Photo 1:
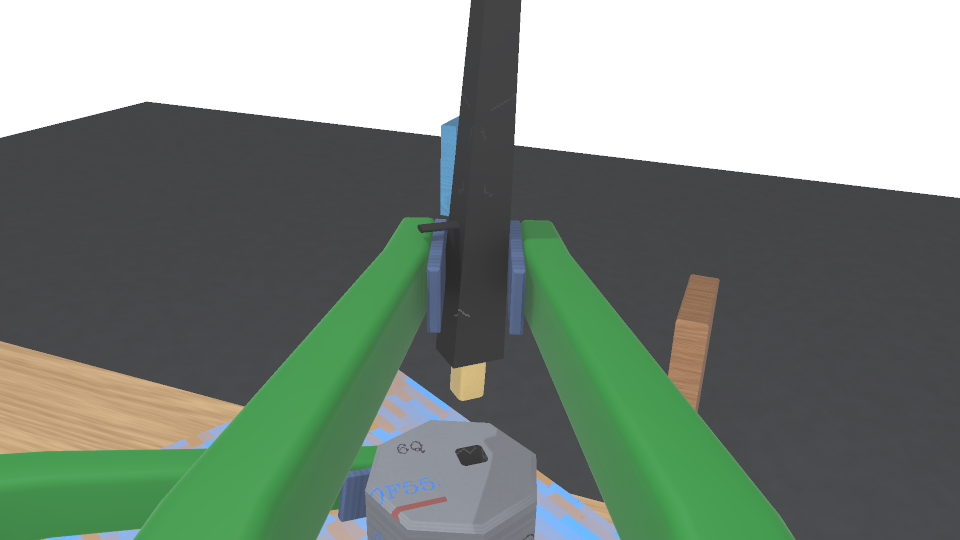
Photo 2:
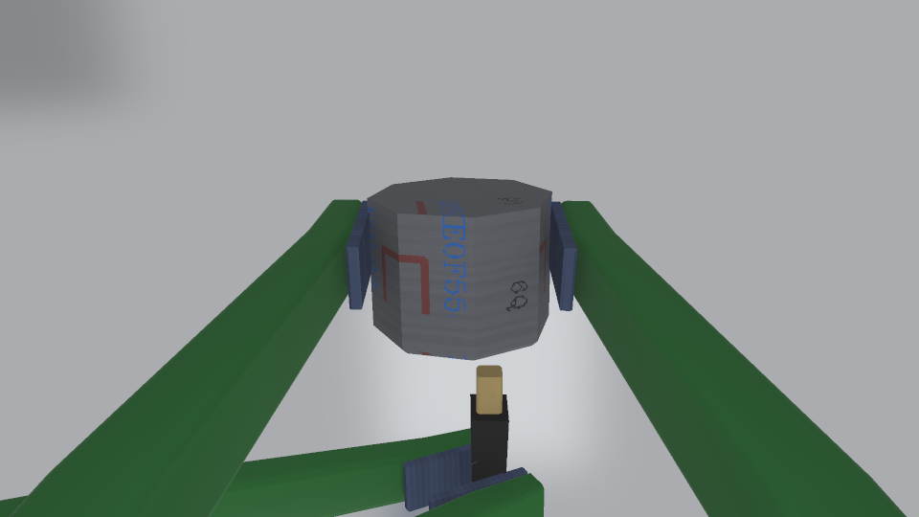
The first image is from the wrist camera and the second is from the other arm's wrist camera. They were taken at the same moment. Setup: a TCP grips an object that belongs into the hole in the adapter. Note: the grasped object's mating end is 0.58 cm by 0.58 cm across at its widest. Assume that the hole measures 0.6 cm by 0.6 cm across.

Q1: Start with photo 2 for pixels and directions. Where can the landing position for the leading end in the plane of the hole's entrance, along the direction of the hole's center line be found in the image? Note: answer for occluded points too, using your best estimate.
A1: (489, 315)
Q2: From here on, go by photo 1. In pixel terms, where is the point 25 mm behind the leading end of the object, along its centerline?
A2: (474, 283)
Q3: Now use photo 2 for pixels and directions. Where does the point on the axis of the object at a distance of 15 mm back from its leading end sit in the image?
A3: (488, 428)
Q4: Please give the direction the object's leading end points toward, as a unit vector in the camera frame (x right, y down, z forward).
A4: [0.00, -0.94, -0.35]
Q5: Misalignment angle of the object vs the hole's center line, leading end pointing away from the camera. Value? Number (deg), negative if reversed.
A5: -3
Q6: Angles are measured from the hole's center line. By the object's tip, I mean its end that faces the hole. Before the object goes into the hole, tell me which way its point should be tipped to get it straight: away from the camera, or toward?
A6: Away
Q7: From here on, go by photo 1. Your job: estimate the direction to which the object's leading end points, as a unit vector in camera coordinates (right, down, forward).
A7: [-0.07, 0.91, 0.40]
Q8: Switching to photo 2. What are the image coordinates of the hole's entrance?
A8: (471, 316)
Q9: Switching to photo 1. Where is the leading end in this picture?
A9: (466, 392)
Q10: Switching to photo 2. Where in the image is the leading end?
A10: (489, 371)
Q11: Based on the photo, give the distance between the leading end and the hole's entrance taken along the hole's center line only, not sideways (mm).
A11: 13.3 mm
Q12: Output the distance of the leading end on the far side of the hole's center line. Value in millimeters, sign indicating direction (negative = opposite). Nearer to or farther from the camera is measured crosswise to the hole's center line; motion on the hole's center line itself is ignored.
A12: 0.5
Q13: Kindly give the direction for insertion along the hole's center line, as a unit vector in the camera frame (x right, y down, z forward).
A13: [-0.01, -0.95, -0.30]
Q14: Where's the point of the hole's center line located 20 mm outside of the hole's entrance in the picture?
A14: (472, 398)
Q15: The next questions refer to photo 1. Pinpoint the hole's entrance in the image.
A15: (471, 455)
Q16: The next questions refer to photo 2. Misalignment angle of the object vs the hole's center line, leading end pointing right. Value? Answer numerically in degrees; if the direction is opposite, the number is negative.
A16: 0
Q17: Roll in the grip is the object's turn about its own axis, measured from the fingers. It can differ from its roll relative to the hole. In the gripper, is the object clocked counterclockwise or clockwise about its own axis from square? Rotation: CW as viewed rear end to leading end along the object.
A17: counterclockwise
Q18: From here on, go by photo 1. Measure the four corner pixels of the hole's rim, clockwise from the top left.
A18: (453, 449), (480, 444), (489, 461), (462, 466)
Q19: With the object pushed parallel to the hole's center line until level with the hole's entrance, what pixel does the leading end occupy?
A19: (465, 444)
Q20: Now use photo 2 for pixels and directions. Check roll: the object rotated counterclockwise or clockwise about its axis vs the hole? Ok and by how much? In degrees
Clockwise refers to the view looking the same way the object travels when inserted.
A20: counterclockwise, 7°
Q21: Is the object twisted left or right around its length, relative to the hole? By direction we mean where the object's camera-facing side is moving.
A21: left
